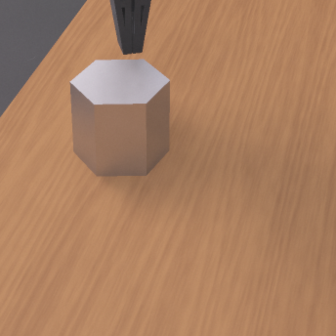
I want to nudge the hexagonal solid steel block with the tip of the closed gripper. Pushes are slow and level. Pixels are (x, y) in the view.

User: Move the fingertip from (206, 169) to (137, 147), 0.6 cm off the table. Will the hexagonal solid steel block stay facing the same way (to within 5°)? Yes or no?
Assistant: Yes
